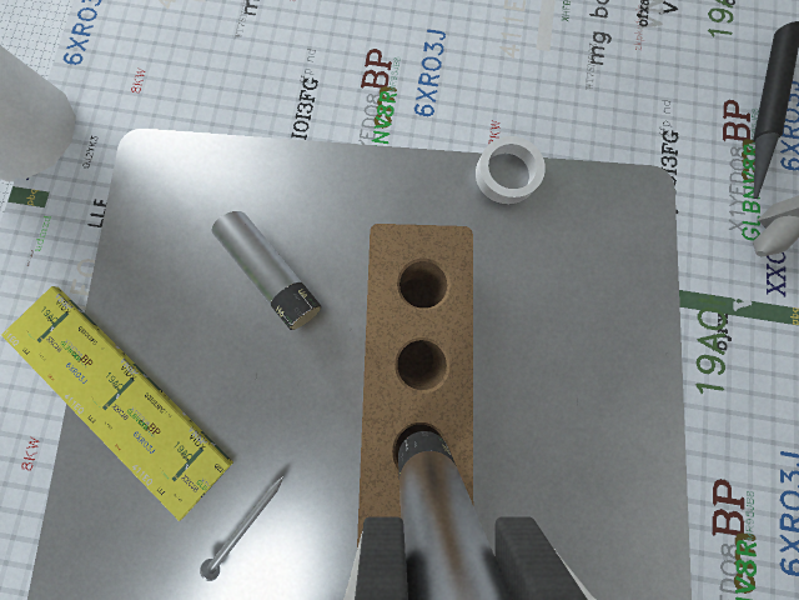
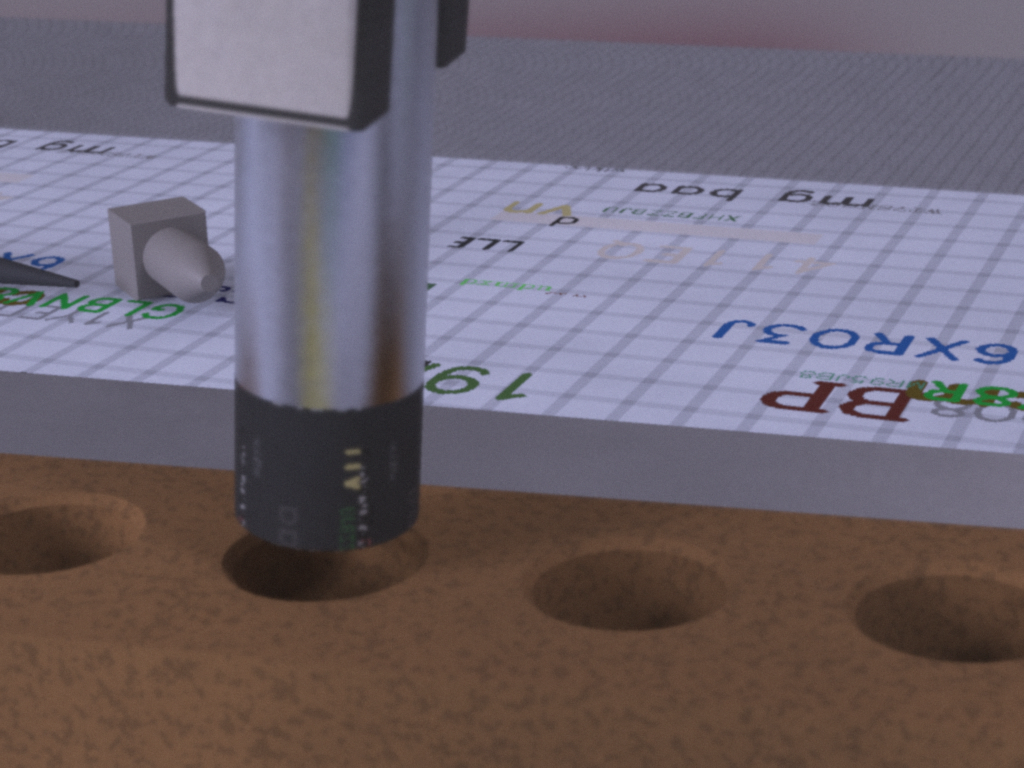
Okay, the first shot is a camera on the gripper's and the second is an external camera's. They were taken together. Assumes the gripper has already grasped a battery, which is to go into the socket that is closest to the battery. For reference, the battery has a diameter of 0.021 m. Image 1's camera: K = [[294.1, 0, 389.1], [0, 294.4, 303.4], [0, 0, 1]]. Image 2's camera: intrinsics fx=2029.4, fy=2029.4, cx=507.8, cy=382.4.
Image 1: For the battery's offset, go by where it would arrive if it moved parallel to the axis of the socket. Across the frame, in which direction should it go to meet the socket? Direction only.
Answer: left

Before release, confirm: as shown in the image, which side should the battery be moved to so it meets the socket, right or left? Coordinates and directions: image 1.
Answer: Left

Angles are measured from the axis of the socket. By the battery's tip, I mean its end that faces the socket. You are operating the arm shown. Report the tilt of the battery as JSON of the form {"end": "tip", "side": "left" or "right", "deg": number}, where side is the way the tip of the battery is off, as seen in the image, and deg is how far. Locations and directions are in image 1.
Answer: {"end": "tip", "side": "right", "deg": 2}

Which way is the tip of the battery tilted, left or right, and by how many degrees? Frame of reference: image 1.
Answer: Right, 2 degrees

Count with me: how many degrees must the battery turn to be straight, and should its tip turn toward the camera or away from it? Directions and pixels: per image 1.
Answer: 5 degrees, away from the camera.

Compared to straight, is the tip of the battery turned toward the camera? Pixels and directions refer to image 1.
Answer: Yes

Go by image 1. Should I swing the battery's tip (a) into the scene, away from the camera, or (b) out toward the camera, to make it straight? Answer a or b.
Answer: a
